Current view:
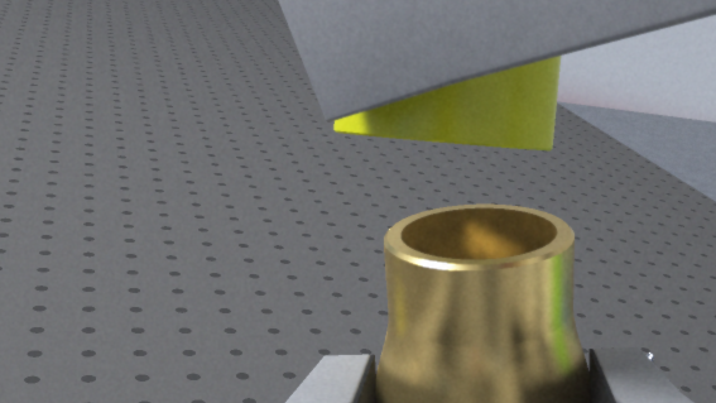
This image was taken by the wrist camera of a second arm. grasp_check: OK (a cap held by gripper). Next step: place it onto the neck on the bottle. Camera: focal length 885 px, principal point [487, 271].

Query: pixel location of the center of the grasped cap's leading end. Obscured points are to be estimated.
[444, 141]
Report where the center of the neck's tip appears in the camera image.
[478, 231]
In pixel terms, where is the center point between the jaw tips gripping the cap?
[410, 24]
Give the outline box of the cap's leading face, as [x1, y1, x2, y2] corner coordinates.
[334, 132, 552, 150]
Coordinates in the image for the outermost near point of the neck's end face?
[481, 264]
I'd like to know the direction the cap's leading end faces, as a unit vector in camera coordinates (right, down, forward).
[-0.08, 0.98, 0.15]
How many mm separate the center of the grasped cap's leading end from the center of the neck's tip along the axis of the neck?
13.0 mm
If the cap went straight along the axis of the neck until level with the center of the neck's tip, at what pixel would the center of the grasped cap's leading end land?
[447, 226]
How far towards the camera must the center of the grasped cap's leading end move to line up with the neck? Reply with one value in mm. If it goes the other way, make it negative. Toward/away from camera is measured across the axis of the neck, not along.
2.7
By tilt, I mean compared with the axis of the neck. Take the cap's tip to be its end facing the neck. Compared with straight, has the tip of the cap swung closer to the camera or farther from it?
closer
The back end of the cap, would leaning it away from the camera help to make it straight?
No
